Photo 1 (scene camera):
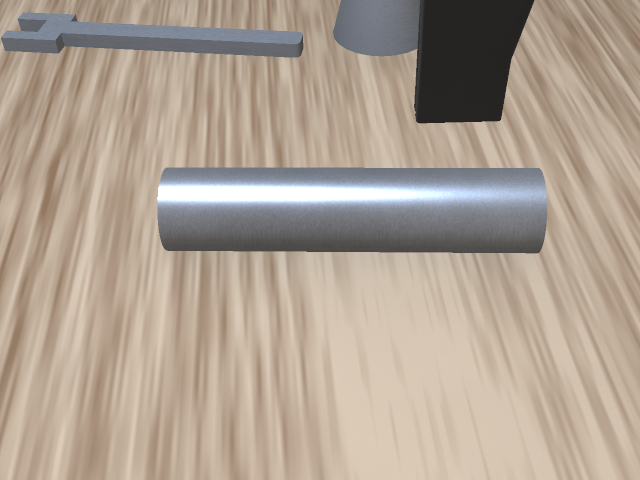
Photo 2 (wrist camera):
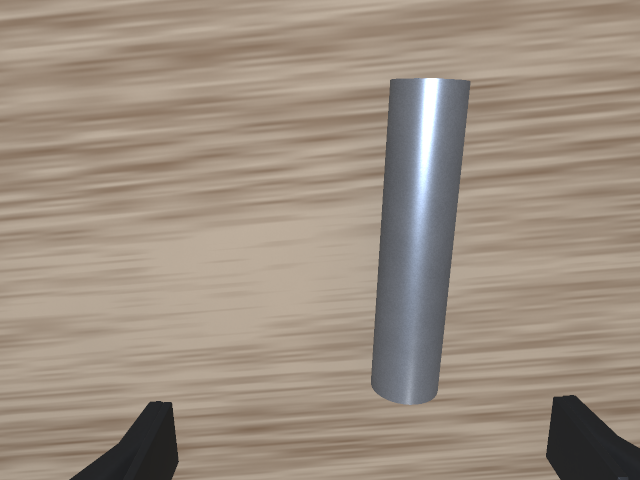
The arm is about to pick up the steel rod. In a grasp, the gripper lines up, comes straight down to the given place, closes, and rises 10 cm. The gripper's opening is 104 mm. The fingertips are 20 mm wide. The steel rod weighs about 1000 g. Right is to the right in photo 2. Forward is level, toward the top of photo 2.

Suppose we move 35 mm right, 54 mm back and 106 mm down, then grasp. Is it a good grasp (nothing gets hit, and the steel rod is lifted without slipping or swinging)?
No

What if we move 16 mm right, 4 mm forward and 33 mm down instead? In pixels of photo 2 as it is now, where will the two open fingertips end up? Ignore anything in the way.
[248, 359] and [552, 355]

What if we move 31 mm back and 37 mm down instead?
[211, 440] and [493, 436]

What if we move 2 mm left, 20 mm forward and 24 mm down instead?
[185, 328] and [515, 323]

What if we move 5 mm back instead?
[178, 446] and [547, 441]
